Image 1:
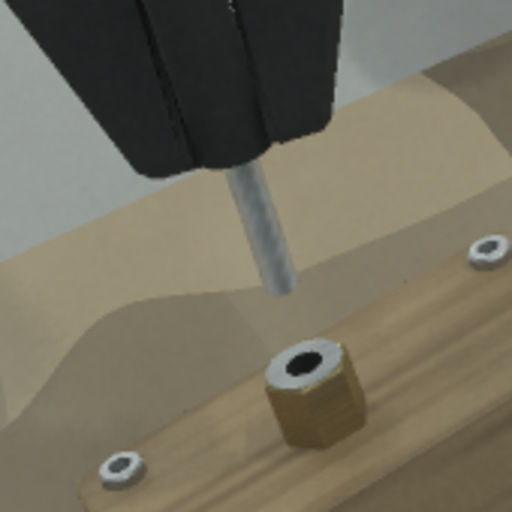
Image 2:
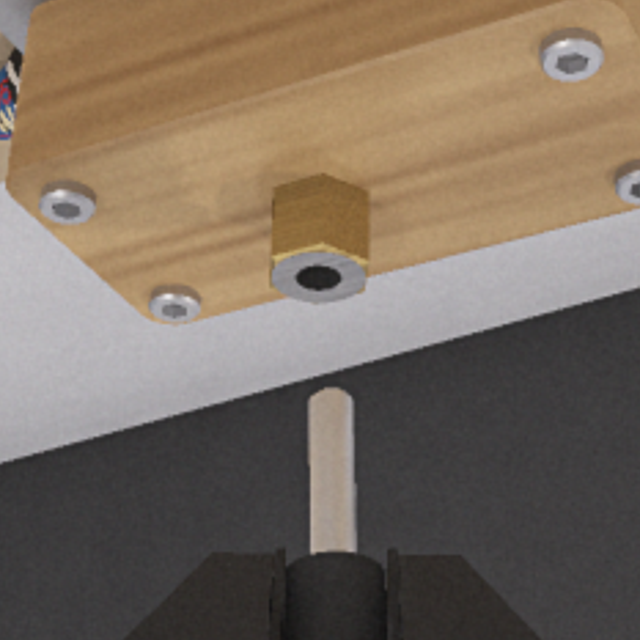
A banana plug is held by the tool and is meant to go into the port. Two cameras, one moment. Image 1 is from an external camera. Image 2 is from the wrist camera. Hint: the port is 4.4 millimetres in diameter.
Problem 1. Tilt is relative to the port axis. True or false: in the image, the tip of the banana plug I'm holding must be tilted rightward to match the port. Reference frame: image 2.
True
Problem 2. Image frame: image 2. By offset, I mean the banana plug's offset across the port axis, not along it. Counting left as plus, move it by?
1.3 mm
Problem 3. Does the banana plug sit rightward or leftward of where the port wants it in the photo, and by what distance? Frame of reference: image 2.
Rightward, 1.3 mm
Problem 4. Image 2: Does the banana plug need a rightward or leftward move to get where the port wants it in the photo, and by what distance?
Leftward, 1.3 mm
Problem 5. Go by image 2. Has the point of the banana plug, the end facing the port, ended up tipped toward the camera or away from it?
Away from it
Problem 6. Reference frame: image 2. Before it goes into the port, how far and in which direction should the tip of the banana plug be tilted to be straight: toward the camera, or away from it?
4.2° toward the camera
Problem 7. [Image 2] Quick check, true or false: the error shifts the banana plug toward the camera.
False
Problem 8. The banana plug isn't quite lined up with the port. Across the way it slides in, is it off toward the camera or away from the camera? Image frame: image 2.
away
